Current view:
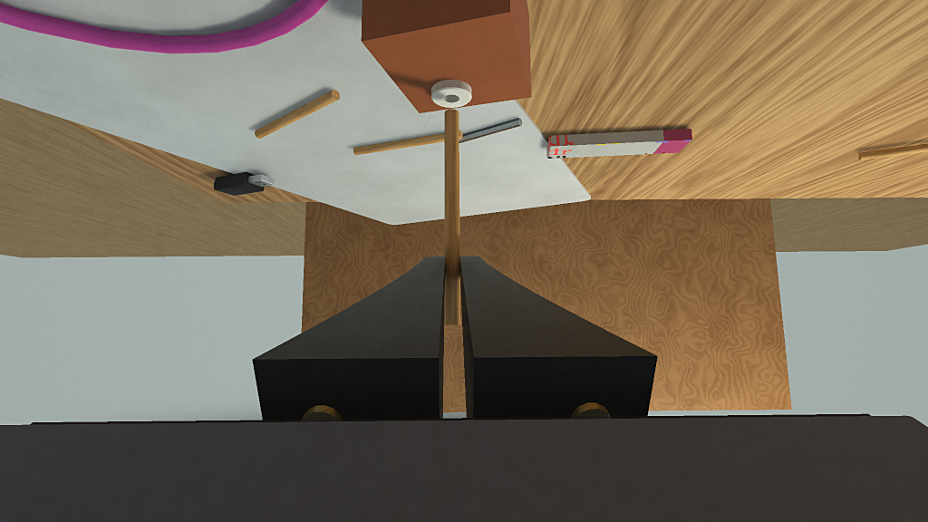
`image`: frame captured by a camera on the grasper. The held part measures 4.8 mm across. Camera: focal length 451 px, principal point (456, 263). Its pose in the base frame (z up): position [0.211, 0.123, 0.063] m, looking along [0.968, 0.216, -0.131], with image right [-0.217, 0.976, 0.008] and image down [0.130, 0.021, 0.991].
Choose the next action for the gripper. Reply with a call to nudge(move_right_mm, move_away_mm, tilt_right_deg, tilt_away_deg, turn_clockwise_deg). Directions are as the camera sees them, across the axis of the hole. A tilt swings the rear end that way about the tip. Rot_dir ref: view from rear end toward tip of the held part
nudge(0.0, -0.1, 0, 0, 0)
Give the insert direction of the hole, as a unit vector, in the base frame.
[0.00, 0.00, -1.00]
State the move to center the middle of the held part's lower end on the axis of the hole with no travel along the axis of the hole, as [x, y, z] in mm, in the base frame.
[-0.1, 0.0, 0.0]
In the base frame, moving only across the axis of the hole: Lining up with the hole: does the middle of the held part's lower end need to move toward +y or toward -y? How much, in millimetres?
0.0 mm
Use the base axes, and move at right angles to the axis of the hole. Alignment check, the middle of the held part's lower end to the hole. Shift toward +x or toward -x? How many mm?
-x, 0.1 mm
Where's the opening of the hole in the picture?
(451, 98)
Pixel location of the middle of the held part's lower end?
(451, 112)
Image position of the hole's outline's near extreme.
(451, 94)
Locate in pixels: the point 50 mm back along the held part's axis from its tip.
(452, 264)
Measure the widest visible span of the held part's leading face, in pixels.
14 px
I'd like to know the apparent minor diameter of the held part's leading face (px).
7 px
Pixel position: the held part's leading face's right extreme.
(458, 112)
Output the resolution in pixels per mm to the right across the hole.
3.1
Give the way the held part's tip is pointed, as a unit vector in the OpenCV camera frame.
[-0.01, -0.99, 0.13]
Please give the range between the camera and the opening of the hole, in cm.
15.7 cm
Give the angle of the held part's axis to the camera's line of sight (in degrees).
64°
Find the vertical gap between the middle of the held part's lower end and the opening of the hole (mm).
4.7 mm
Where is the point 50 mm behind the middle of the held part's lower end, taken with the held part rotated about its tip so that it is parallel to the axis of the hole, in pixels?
(452, 264)
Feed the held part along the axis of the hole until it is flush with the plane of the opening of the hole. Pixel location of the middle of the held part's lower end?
(451, 99)
